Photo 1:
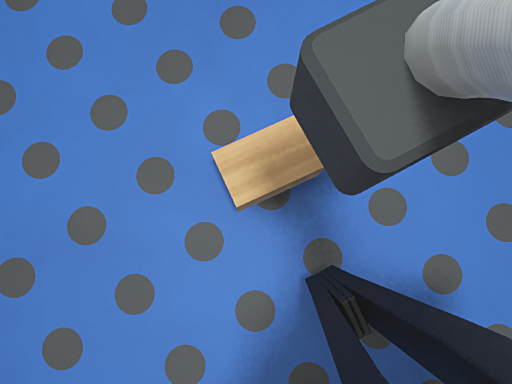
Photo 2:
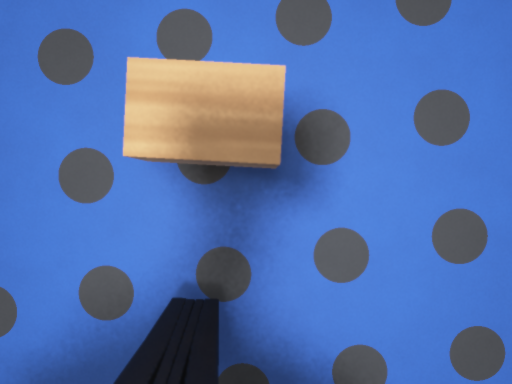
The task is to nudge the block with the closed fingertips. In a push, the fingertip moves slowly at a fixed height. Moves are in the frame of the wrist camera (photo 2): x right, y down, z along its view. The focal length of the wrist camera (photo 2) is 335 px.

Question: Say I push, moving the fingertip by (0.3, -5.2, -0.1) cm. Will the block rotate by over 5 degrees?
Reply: No.

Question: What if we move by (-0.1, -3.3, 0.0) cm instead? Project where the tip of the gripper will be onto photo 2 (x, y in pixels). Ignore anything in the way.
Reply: (193, 207)

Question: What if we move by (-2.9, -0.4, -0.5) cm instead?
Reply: (87, 311)
